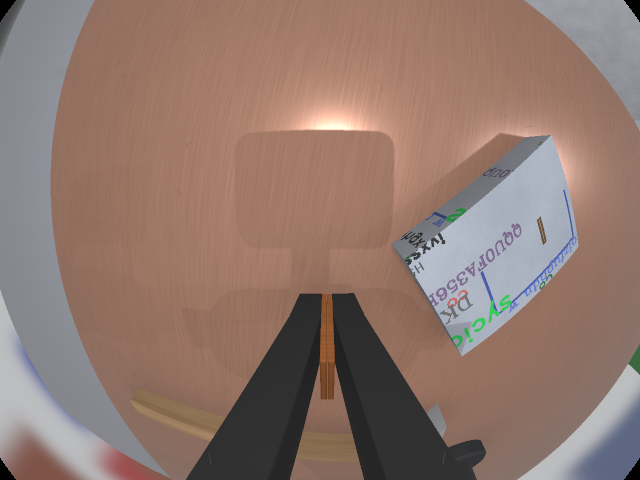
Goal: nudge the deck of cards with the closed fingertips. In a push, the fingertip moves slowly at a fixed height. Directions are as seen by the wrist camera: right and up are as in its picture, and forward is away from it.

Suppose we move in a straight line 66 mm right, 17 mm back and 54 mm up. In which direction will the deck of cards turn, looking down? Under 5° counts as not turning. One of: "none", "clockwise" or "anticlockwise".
clockwise

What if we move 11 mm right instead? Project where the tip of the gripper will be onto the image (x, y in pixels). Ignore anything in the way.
[351, 312]

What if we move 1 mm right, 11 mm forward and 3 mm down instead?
[328, 311]

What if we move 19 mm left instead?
[283, 311]

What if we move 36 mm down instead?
[326, 382]
